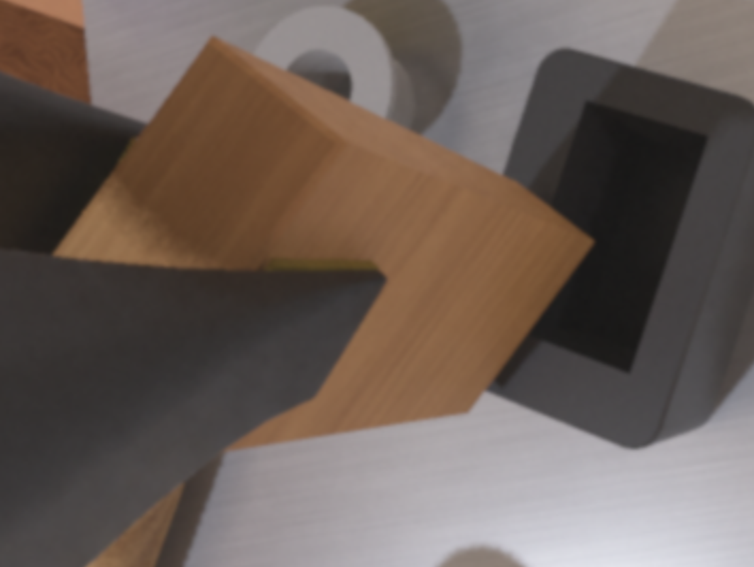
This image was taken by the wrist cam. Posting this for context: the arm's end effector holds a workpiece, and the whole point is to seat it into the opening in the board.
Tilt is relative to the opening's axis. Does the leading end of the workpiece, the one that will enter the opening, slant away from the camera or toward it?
away
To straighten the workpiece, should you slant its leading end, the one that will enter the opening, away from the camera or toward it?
toward
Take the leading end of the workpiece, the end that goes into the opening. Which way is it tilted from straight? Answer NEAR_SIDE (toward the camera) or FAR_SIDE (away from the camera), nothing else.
FAR_SIDE
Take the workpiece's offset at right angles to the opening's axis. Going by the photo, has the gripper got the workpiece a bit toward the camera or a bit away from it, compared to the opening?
A bit away from the camera, 18.4 mm.
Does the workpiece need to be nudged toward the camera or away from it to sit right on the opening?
Toward it
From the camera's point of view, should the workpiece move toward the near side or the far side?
Toward the near side.
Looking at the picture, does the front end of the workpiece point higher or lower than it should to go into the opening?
lower
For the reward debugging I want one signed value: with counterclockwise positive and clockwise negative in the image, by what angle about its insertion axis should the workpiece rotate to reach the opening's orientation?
17.7°
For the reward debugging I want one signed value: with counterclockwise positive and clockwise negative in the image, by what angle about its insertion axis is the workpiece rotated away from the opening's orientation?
-17.7°
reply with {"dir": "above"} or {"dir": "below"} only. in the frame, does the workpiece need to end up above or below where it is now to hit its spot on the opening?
{"dir": "above"}
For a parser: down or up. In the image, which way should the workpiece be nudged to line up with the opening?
up
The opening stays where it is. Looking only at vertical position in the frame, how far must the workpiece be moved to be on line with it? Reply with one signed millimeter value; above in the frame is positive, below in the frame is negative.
+15.5 mm
